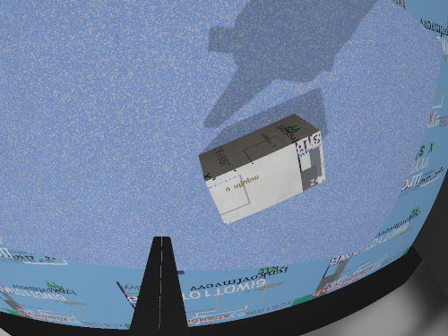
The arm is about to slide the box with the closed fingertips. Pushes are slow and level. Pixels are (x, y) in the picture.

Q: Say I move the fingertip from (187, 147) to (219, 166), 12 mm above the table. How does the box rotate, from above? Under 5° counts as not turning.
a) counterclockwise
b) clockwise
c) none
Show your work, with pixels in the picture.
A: In the picture, it goes mostly right.
The center of mass is at (263, 167). Projected to the push's height, it's at (260, 162).
The push's line passes below the center of mass.
Pushing right, below the center of mass, turns it counterclockwise.
Answer: a
